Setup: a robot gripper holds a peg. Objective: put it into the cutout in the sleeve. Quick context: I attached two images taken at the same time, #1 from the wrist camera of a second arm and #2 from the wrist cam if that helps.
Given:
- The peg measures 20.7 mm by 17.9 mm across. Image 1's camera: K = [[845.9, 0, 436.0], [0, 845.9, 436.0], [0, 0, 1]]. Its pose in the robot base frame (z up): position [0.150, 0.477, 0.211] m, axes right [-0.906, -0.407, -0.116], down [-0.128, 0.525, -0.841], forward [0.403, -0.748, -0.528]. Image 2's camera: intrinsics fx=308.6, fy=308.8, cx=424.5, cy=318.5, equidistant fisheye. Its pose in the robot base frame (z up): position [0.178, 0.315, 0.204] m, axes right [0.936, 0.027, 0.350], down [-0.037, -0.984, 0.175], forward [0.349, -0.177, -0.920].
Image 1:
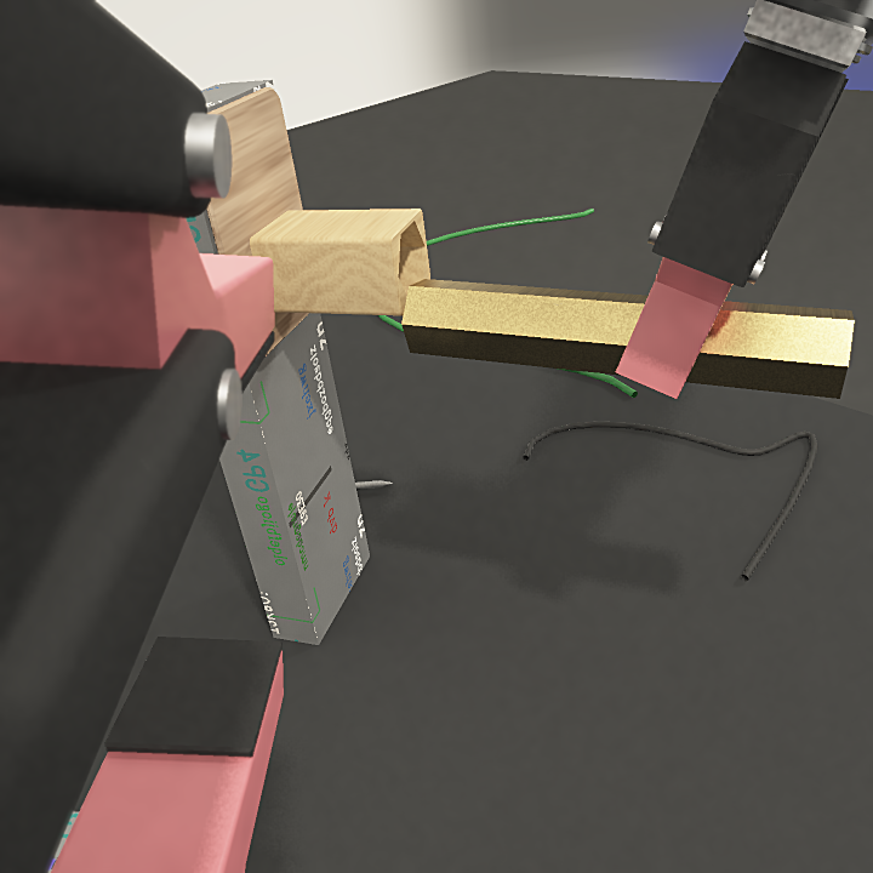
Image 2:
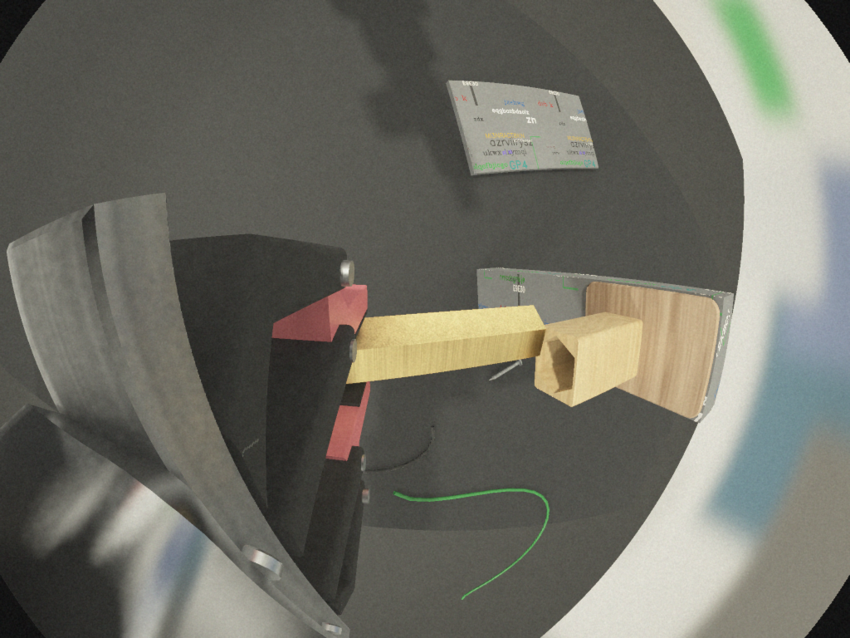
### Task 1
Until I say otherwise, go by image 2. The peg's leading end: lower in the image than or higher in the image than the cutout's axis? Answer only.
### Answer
Higher
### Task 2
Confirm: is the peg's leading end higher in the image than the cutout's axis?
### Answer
Yes
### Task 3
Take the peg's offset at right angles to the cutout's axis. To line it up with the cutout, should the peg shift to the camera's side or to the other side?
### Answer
the camera's side
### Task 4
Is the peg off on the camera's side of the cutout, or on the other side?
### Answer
the other side
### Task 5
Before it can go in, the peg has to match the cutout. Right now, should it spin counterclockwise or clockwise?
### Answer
counterclockwise
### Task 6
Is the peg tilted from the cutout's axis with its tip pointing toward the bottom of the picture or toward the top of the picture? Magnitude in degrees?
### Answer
4 degrees down
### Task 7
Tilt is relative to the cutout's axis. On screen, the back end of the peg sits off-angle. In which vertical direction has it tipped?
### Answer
Up
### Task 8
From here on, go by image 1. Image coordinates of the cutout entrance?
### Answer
(412, 261)
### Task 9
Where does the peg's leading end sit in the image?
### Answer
(417, 315)
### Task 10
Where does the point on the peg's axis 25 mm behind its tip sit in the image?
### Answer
(506, 323)
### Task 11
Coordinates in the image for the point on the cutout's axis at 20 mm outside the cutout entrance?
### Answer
(482, 262)
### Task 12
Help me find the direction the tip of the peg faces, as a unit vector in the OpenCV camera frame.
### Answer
[-0.93, -0.13, 0.35]
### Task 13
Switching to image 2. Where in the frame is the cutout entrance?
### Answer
(554, 365)
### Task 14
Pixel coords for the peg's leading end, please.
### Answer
(528, 331)
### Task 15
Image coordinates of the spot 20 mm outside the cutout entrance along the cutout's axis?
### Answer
(509, 379)
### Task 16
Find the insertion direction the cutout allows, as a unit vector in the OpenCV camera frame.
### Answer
[0.93, -0.14, 0.33]
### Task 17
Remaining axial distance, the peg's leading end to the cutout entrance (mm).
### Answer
3.6 mm
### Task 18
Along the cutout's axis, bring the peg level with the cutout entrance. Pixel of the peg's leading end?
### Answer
(535, 330)
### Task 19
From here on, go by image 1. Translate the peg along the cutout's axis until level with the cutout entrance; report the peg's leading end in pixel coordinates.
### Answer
(404, 315)
